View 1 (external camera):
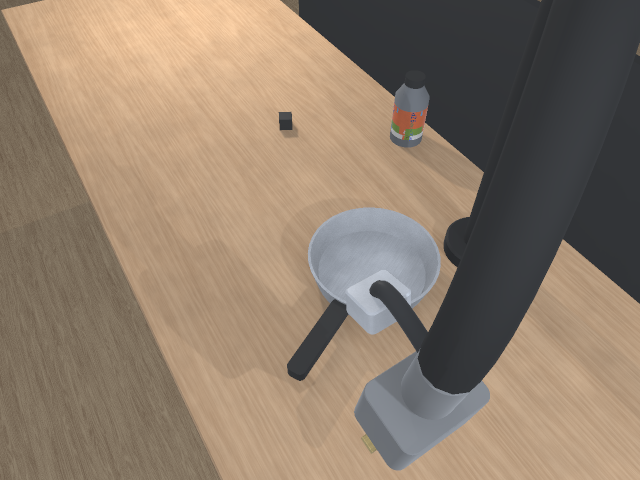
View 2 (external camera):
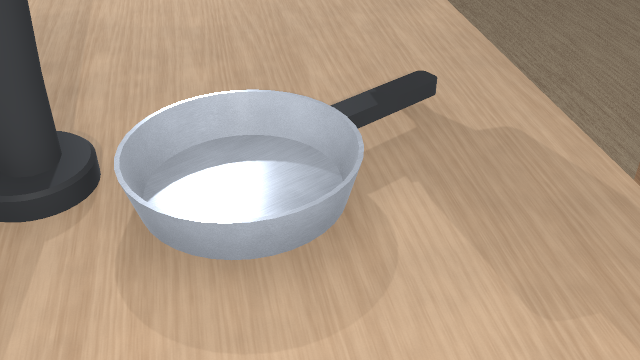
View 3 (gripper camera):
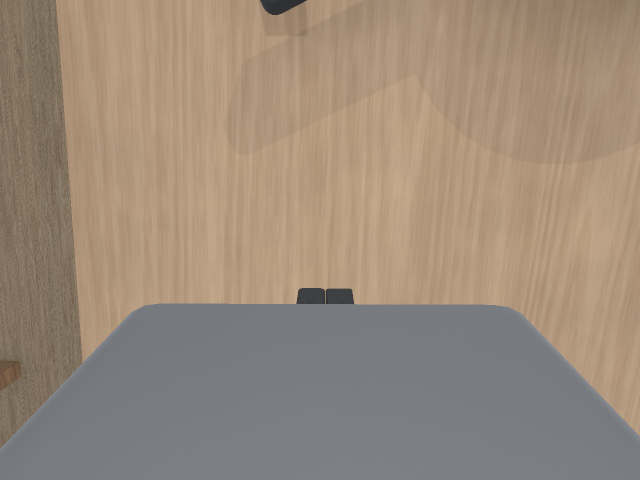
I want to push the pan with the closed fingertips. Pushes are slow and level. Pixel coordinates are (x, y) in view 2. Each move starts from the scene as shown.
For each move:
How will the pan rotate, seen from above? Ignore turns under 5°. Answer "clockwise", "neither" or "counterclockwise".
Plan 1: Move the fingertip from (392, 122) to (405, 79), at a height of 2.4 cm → counterclockwise
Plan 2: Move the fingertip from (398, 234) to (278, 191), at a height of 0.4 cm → neither
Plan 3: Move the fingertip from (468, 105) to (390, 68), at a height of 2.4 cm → counterclockwise
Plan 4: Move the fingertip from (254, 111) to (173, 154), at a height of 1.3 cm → counterclockwise
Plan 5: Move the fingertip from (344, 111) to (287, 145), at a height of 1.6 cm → neither
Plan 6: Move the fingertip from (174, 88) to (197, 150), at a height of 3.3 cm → counterclockwise
